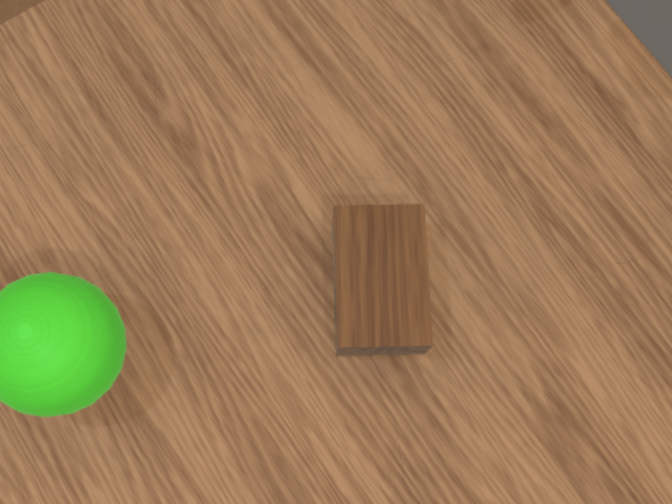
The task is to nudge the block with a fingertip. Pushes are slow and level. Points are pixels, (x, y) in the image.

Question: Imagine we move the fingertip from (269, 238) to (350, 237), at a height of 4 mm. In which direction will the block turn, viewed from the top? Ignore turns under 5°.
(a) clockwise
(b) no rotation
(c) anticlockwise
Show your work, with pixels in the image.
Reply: In the image, it goes mostly right.
The center of mass is at (379, 281). Projected to the push's height, it's at (378, 285).
The push's line passes above the center of mass.
Pushing right, above the center of mass, turns it clockwise.
Answer: a
